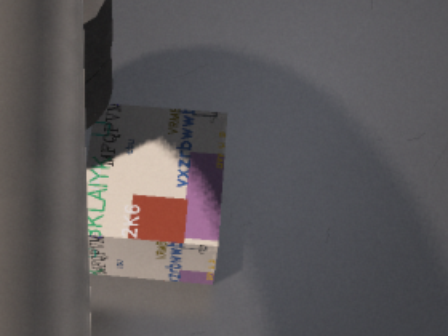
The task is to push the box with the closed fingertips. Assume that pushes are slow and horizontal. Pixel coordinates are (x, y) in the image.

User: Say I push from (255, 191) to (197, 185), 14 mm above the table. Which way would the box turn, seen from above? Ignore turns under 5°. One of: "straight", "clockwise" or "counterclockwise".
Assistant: counterclockwise
